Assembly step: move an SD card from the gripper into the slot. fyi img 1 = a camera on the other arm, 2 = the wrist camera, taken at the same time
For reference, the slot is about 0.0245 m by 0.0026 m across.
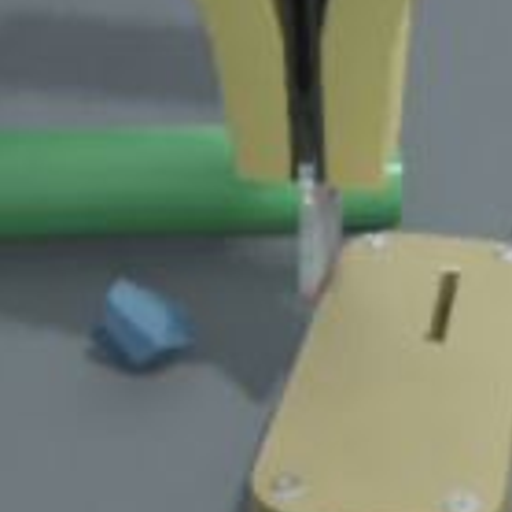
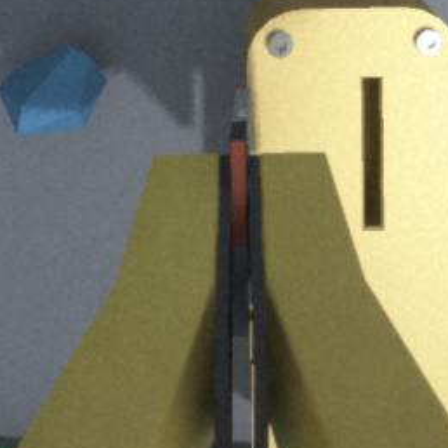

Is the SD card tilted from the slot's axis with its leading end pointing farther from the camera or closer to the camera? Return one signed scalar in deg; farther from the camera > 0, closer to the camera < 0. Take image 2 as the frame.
6
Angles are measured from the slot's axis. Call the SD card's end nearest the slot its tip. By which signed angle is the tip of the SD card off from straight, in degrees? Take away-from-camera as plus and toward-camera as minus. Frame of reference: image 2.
+6°
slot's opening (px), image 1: (443, 302)
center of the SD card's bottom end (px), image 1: (321, 268)
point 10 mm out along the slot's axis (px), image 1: (445, 249)
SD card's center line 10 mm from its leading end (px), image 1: (321, 212)
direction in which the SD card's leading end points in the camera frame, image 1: [-0.04, 0.91, 0.42]
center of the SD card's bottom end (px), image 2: (244, 164)
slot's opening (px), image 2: (372, 153)
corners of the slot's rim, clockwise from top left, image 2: (363, 79), (379, 79), (381, 227), (365, 228)
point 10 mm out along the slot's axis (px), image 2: (381, 178)
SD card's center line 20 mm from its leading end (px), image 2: (241, 206)
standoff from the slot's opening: 4.1 mm
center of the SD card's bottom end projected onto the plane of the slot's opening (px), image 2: (244, 154)
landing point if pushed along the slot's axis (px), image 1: (321, 289)
